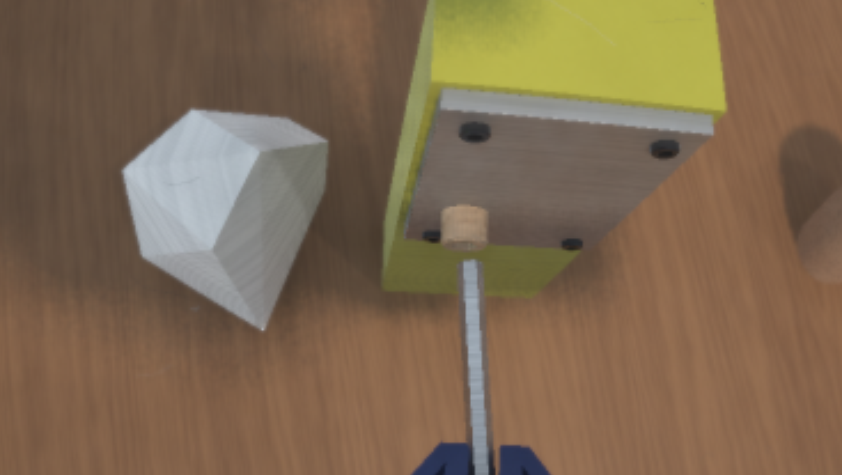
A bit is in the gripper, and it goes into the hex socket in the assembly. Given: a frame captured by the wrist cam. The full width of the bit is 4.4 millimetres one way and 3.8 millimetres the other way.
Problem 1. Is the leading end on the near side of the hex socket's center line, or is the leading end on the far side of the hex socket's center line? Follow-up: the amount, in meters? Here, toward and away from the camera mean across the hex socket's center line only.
0.006 m to the near side
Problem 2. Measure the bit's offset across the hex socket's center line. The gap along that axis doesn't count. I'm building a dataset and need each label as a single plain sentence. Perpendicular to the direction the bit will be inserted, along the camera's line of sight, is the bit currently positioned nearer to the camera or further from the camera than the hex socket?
It is positioned nearer to the camera.
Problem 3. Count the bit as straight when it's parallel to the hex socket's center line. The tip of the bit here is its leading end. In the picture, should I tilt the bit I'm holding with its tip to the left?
No
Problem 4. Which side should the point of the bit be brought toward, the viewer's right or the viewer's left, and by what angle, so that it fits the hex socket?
The viewer's right, 4°
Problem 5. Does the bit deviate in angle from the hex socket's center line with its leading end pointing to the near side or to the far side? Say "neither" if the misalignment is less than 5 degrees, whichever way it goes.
neither
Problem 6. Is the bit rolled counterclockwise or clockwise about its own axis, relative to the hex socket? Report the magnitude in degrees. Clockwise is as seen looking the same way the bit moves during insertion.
Unclear from this view: probably between 26 degrees clockwise and 16 degrees counterclockwise. A closer look or another angle would help.
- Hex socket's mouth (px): [464, 246]
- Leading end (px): [469, 262]
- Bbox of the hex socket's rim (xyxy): [451, 242, 476, 249]
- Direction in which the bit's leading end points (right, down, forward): [-0.07, -0.95, 0.31]
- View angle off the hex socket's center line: 74 degrees
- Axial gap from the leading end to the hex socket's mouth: 0.005 m
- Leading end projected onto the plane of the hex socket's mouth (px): [470, 237]
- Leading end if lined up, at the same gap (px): [463, 270]
